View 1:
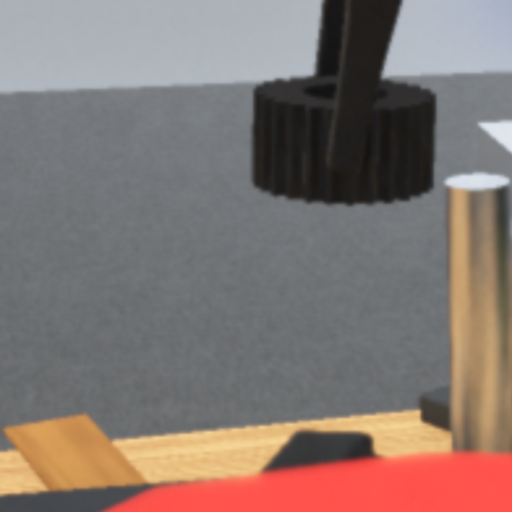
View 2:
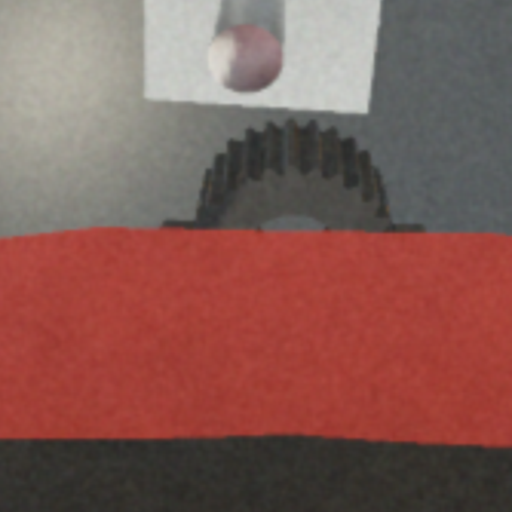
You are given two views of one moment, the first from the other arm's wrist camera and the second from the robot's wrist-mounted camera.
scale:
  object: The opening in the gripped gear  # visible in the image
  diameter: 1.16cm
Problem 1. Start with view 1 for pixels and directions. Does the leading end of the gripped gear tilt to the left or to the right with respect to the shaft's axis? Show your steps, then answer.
Leading end at (343, 183)
10 mm back along its center line: (345, 113)
If it were straight, that would be at (340, 112)
The difference has a component of 4.4 px to the right
At about 7.49 px/mm, that's 4.4 / 7.49 = 0.6 mm
Its back end leans asin(0.6 / 10) = 3° that way, so its leading end points to the left
=> left
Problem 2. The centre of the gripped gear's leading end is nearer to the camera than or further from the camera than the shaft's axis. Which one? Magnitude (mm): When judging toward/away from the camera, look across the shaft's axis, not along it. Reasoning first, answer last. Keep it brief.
View 1: leading end at (343, 183), shaft at (477, 181)
View 2: leading end at (292, 202), shaft at (245, 59)
Let g be the gap along the axis, d the offset away from view 1's camera, and s the offset to the right in view 1
s ≈ -18.5 mm
In view 1 it looks 0.0 mm out along the axis: 0.97 g + 0.23 d + 0.01 s = 0.0
In view 2 it looks 8.4 mm across the axis (right is positive): -1.0 d = 8.4
Solving: g = 2.2 mm, d = -8.4 mm
=> 8.4 mm nearer
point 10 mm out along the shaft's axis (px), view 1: (475, 113)
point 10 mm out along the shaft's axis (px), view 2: (241, 95)
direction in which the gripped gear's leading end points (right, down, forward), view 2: [0.01, -0.42, 0.91]
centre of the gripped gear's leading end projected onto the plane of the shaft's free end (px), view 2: (292, 194)
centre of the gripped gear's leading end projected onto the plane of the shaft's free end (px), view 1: (344, 198)
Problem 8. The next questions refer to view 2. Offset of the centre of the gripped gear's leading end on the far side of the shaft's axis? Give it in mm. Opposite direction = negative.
19.1
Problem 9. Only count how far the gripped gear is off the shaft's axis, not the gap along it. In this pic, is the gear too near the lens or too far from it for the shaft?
Too far
